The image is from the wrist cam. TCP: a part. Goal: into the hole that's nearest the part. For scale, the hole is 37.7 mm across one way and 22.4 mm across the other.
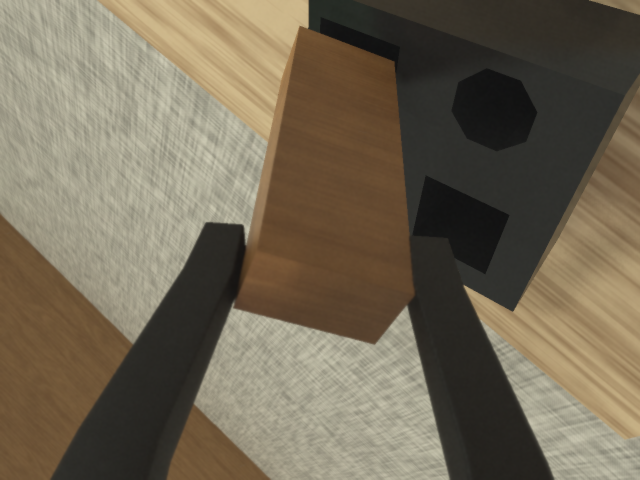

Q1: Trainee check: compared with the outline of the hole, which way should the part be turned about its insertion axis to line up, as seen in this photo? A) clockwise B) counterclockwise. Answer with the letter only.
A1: B

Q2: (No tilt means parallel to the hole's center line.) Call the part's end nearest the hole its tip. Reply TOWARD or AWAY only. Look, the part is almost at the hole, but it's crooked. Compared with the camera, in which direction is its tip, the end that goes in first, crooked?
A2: AWAY

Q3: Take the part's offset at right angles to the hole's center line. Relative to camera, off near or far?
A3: Near

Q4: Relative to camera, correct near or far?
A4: Far

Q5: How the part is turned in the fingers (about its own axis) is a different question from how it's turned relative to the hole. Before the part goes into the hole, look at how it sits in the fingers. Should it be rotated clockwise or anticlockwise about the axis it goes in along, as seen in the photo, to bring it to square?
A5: It should be rotated anticlockwise.

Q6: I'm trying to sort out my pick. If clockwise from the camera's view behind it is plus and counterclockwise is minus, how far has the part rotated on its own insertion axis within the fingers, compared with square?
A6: 18°

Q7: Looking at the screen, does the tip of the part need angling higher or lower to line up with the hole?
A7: Lower

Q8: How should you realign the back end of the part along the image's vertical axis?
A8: Tilt it up
